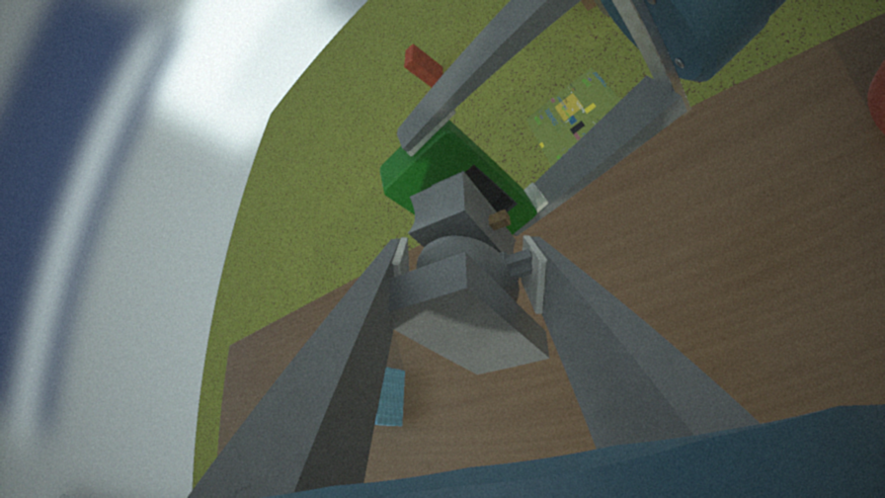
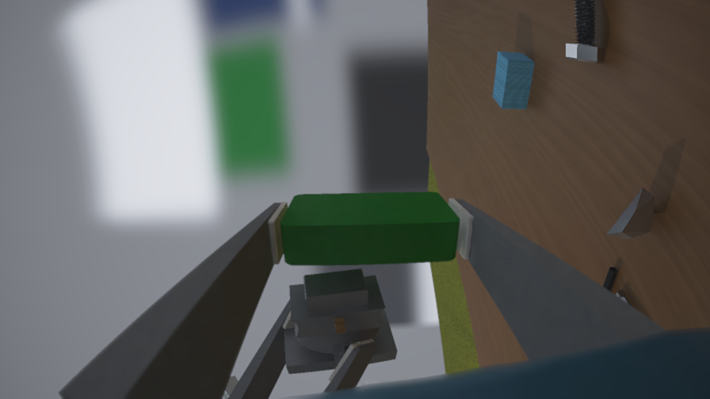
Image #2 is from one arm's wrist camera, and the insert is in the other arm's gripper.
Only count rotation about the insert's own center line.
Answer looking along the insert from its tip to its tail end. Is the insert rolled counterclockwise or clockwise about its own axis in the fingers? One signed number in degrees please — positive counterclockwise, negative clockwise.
-31
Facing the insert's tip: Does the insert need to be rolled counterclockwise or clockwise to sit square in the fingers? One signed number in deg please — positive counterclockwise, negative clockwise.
31
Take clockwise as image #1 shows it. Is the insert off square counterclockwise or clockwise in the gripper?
Counterclockwise
